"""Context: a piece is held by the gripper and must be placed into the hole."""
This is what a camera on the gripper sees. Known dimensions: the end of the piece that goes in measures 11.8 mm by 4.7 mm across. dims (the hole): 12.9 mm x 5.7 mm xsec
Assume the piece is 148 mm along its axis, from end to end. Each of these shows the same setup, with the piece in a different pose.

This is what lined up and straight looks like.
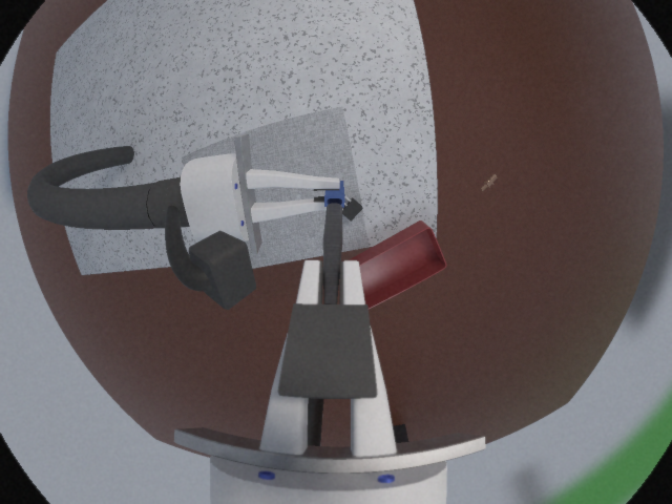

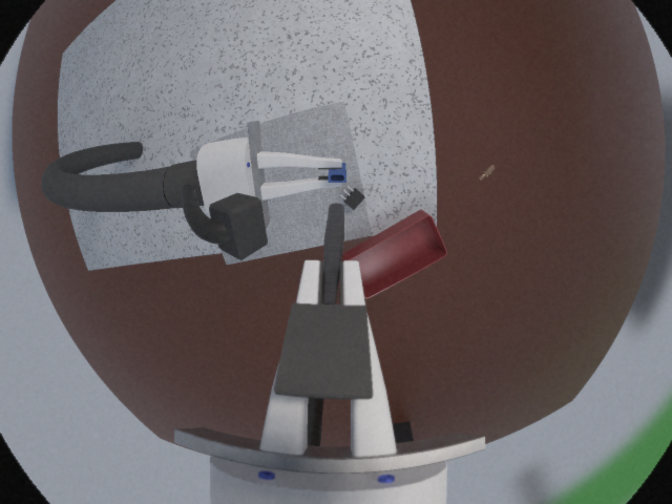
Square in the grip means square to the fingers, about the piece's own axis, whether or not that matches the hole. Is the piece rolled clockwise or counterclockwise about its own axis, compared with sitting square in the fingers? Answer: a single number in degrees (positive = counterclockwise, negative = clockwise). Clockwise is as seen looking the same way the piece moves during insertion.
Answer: 0
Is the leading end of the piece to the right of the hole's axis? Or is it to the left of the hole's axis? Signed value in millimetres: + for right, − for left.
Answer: +1
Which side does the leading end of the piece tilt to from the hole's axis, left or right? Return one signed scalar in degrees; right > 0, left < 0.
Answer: +1
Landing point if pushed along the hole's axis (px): (337, 190)
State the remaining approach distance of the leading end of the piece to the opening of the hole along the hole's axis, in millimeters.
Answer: Unclear at this size: roughly 22 to 44 mm. A closer look would help.

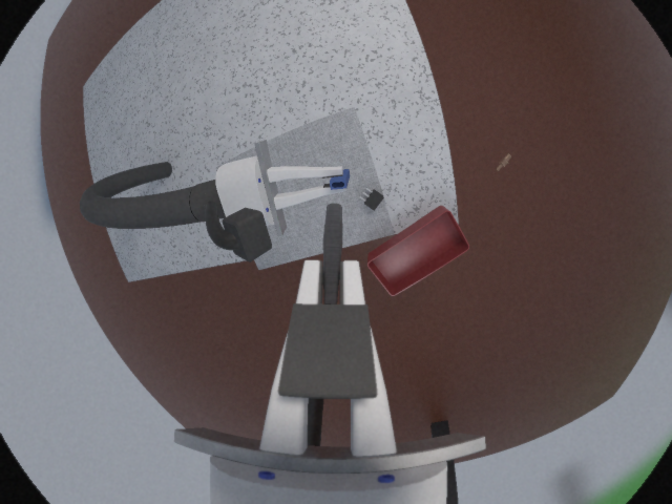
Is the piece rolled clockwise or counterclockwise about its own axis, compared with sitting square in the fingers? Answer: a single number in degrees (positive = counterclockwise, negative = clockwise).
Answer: 0
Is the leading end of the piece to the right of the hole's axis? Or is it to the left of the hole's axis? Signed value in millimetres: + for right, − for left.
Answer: +3
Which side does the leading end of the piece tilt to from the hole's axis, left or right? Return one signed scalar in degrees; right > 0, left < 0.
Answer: -6
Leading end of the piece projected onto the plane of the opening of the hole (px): (341, 184)
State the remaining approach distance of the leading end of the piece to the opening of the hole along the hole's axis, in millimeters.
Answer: Unclear at this size: roughly 40 to 65 mm. A closer look would help.

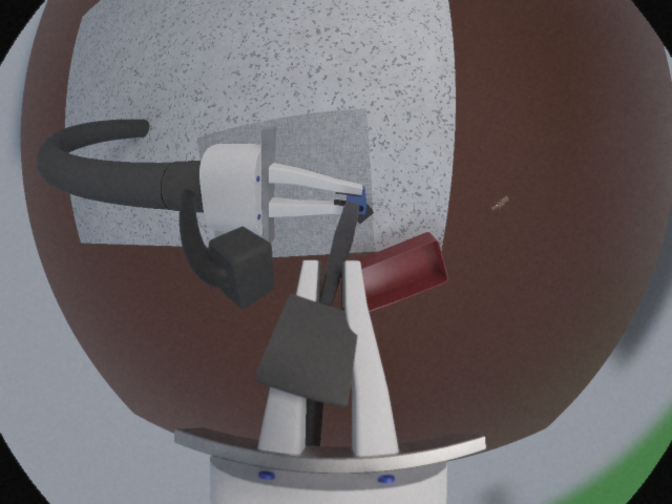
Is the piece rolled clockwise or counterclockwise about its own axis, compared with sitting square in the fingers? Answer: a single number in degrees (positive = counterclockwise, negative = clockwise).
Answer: -15
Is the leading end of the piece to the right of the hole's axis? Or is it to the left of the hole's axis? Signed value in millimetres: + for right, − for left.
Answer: -2
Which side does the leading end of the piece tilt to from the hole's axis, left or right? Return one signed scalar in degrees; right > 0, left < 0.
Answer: +5
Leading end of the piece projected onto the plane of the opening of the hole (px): (353, 201)
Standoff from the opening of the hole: 5 mm

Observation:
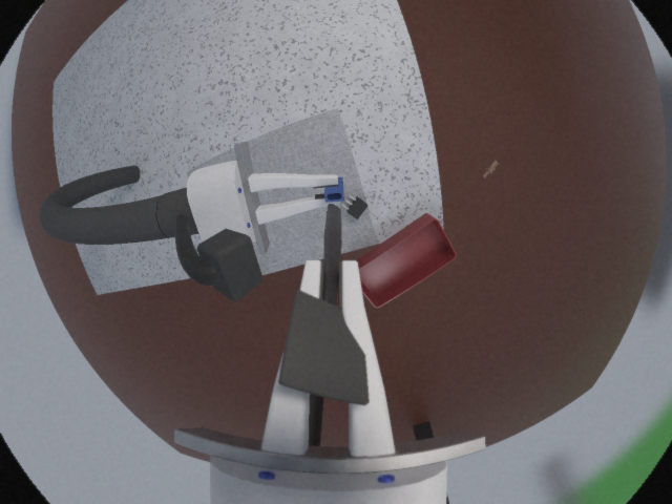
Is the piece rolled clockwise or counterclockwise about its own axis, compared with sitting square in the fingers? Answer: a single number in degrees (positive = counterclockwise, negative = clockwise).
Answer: -31
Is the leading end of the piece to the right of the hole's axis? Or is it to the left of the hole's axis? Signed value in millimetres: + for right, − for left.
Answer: +1
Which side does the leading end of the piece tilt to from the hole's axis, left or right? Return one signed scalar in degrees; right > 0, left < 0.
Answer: 0
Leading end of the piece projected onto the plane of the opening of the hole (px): (334, 199)
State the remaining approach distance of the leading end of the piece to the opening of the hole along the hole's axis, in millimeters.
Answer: Unclear at this size: roughly 3 to 25 mm. A closer look would help.

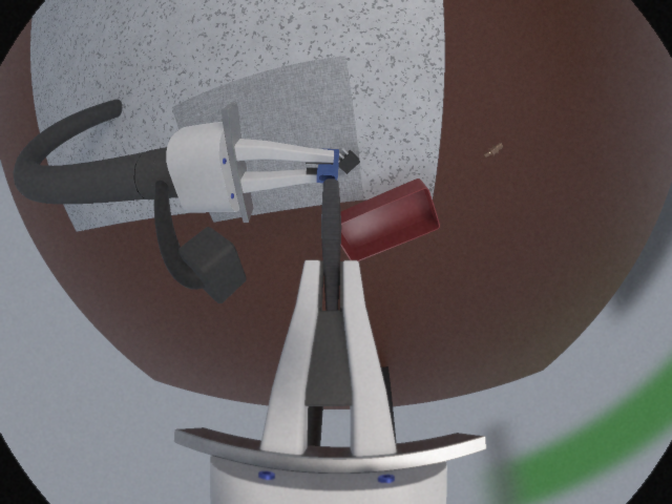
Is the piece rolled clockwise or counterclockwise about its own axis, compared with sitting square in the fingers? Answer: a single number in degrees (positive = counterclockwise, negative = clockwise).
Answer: 0
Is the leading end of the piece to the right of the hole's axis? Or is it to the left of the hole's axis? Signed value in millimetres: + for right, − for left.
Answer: +3
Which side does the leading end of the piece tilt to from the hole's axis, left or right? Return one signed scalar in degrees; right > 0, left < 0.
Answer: -3
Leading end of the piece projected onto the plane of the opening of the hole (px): (331, 175)
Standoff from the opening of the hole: 7 mm

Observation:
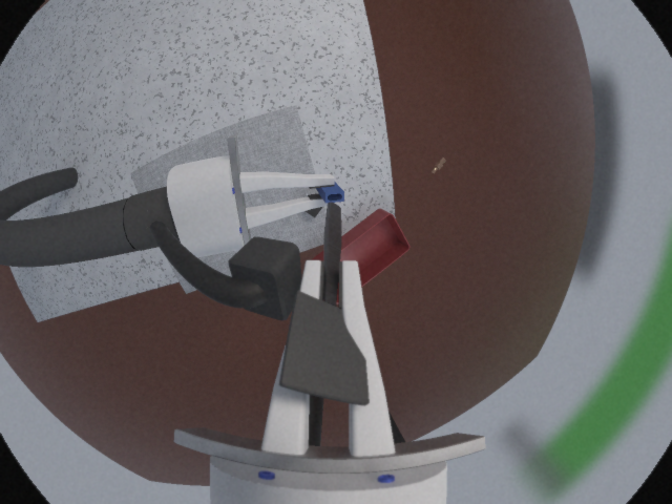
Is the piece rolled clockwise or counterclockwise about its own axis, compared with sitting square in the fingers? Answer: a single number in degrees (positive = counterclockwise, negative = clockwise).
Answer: -30
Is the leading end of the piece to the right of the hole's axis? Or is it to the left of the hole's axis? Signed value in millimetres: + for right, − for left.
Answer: -4
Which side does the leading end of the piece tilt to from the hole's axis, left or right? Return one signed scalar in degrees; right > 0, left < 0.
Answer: +16
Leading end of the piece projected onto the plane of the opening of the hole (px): (330, 199)
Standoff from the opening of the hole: 13 mm
